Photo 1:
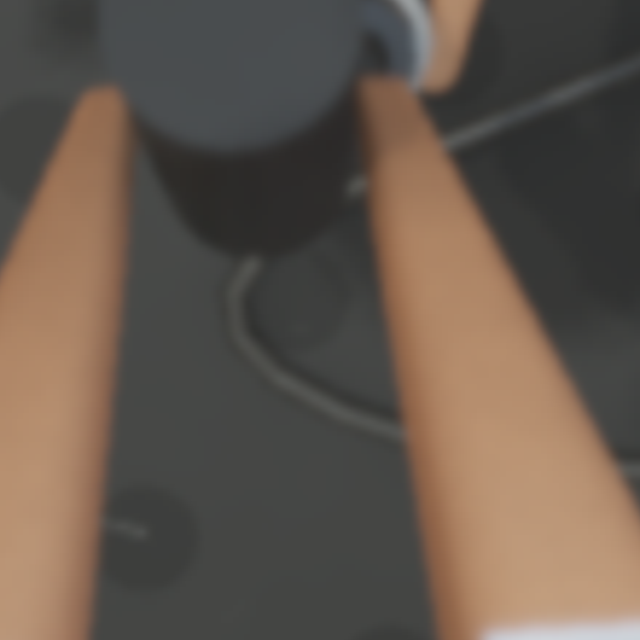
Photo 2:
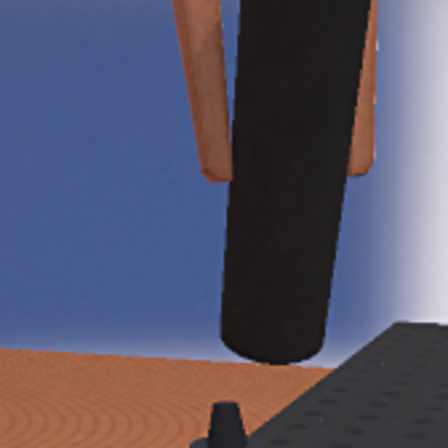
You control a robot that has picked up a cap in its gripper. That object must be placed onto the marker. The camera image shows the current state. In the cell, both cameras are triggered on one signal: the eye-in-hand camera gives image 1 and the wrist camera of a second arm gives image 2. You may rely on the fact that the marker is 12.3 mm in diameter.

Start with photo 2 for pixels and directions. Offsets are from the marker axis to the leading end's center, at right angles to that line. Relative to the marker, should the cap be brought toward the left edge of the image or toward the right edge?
It should be brought toward the left edge.
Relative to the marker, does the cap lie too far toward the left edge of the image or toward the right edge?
It lies too far toward the right edge.
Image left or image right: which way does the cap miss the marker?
Image right
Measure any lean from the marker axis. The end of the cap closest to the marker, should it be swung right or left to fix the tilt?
It should be swung right.
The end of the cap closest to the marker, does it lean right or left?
It leans left.
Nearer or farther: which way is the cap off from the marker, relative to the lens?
Farther
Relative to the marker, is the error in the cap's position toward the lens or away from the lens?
Away from the lens
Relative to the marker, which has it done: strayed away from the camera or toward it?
away
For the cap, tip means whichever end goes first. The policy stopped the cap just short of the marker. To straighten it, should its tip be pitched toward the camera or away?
Its tip should be pitched toward the camera.
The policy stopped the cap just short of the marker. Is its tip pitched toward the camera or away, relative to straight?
Its tip is pitched away from the camera.
